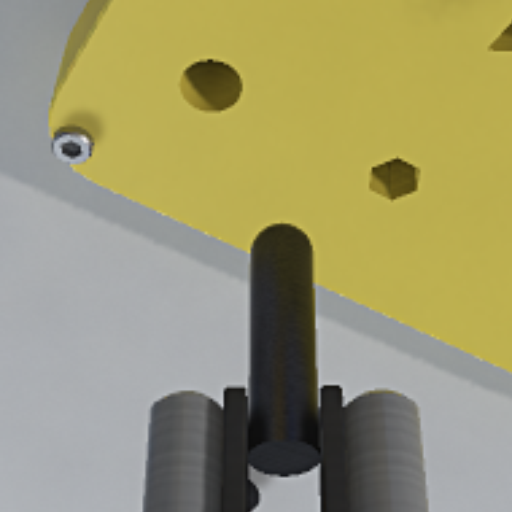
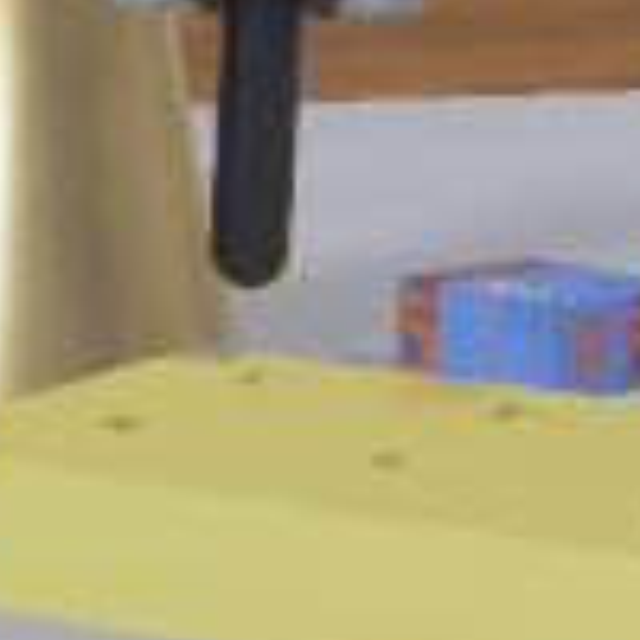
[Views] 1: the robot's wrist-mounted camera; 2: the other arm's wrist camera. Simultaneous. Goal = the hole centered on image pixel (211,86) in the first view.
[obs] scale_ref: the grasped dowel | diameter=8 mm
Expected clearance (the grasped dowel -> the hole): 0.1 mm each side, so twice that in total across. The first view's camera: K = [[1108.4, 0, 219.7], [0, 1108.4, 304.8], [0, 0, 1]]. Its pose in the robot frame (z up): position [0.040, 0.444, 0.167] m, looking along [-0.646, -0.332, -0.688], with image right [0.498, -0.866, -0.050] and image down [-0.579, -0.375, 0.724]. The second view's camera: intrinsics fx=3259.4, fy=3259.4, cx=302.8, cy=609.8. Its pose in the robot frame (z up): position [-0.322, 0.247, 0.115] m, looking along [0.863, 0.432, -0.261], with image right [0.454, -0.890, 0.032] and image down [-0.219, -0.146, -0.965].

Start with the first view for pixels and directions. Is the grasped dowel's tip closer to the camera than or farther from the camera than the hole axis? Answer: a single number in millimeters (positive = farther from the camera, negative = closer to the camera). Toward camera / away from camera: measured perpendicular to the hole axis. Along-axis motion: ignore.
10.4

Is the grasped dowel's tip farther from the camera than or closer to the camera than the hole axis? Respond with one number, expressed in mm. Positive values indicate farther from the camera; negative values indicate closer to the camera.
10.4

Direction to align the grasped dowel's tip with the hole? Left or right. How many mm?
10.1 mm left

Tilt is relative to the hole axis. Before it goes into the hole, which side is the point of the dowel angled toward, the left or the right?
It's angled toward the left.
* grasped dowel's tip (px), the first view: (281, 231)
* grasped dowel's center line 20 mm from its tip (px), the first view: (282, 359)
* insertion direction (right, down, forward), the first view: [0.05, -0.72, 0.69]
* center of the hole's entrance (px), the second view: (142, 424)
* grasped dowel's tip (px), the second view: (247, 287)
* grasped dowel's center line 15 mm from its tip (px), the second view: (256, 136)
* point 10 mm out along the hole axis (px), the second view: (144, 327)
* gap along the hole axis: 16.0 mm
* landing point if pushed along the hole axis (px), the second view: (243, 448)
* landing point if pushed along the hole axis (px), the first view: (282, 152)
